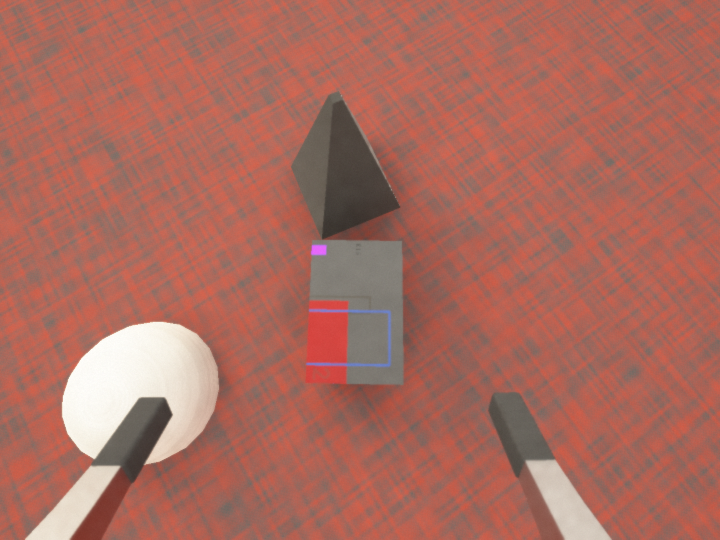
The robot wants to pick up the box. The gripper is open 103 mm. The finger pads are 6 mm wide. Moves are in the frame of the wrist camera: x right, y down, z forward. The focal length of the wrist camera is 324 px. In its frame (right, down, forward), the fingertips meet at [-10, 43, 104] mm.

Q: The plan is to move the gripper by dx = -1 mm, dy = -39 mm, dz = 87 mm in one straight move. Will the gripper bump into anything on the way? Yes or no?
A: Yes

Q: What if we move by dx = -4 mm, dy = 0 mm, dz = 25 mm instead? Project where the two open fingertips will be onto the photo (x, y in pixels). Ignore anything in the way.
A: [197, 379] and [454, 376]
